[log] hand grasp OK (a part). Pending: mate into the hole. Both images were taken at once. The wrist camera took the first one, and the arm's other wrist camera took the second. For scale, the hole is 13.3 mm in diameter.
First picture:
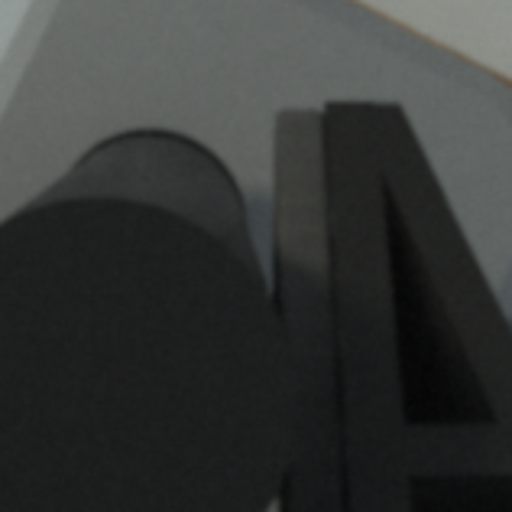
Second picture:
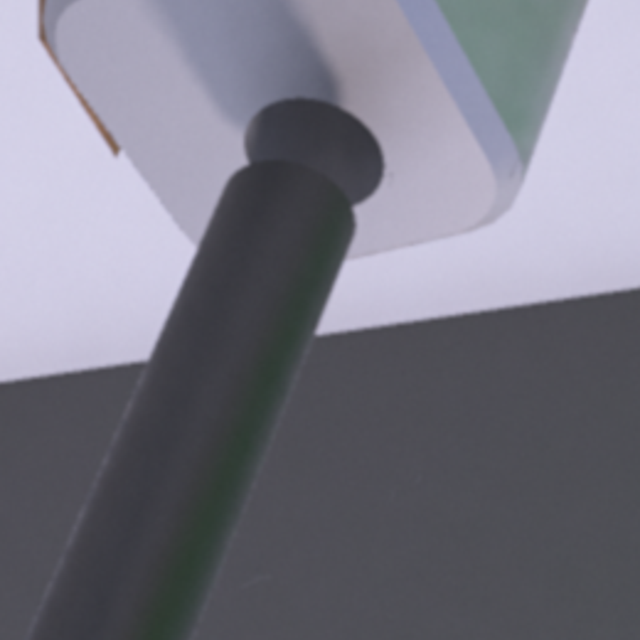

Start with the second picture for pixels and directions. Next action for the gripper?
It's lined up and straight, so guide it straight in.
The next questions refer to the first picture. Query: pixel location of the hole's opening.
[149, 230]
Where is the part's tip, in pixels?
[148, 236]
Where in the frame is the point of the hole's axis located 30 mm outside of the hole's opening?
[139, 260]
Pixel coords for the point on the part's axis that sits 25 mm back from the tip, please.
[140, 262]
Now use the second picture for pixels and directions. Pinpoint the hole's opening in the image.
[313, 155]
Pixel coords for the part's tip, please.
[288, 213]
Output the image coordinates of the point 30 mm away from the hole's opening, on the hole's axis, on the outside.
[206, 411]
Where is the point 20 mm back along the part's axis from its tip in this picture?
[216, 385]
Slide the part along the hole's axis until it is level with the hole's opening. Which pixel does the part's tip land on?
[312, 155]
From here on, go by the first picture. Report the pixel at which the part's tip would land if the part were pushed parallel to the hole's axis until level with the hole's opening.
[150, 229]
